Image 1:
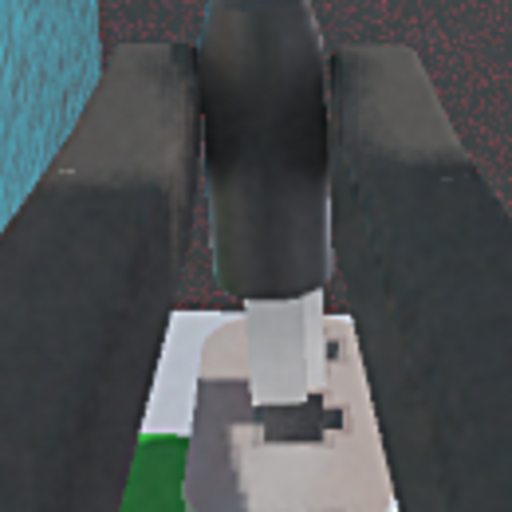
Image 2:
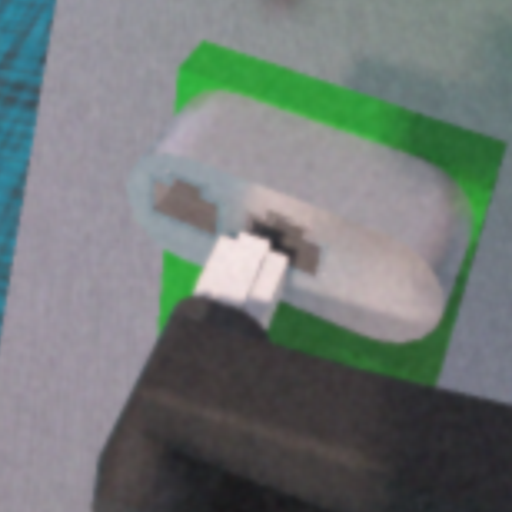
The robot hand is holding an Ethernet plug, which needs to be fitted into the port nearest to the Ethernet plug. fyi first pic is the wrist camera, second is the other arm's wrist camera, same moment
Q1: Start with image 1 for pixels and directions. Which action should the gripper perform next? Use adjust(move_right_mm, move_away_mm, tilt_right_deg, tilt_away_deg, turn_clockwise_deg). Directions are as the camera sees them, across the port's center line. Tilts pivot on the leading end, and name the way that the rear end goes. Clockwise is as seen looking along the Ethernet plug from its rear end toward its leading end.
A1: adjust(1.8, -4.1, 4, 5, 1)
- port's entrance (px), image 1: (293, 418)
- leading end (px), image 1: (279, 378)
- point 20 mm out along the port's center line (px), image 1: (297, 264)
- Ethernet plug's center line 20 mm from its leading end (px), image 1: (271, 231)
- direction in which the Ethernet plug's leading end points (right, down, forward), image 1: [0.05, 0.94, 0.33]
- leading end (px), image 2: (253, 258)
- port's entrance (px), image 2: (284, 248)
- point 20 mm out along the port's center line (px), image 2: (235, 332)
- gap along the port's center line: 3.2 mm
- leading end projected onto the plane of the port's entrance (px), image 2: (261, 246)
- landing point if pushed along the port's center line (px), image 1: (279, 401)
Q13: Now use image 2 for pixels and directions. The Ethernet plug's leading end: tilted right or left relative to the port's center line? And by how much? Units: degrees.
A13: 6 deg left
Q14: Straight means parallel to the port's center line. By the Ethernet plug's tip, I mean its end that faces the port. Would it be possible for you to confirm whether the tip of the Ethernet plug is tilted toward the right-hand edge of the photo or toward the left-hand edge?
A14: It is tilted toward the left-hand edge.
